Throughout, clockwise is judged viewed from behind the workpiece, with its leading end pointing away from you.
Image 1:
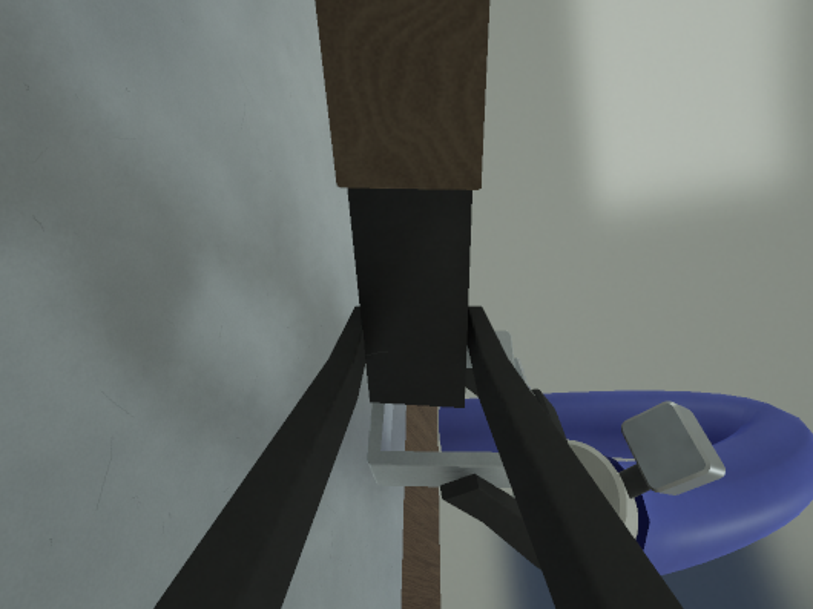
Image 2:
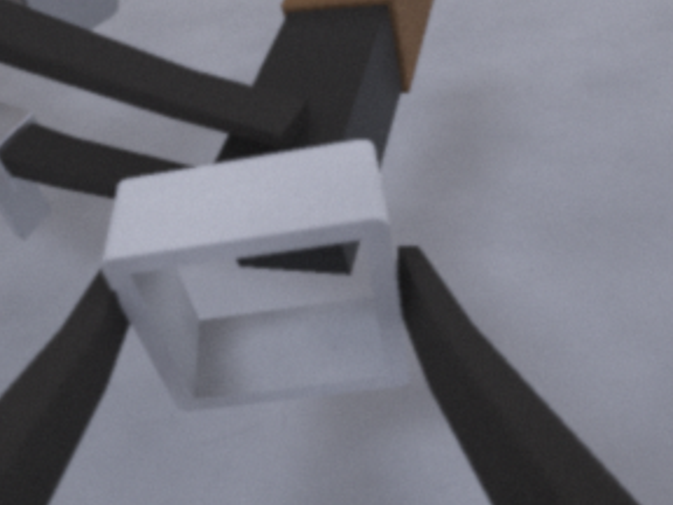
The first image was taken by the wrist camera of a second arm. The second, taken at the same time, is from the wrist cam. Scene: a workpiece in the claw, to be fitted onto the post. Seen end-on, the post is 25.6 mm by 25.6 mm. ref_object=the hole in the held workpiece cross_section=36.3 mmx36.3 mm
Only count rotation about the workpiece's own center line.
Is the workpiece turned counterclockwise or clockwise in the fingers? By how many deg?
Counterclockwise, 12 deg
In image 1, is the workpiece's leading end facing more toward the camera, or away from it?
Toward
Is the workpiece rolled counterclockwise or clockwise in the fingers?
Counterclockwise
